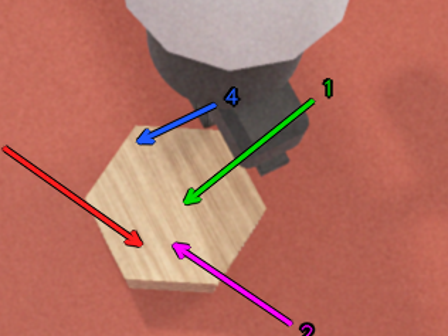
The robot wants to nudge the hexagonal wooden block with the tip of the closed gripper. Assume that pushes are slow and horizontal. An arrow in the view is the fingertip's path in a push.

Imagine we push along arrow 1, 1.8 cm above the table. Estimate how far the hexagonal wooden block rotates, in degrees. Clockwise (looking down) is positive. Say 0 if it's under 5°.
0

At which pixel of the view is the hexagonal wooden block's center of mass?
(175, 211)

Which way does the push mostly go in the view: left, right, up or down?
left

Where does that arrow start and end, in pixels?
From (312, 101) to (186, 202)
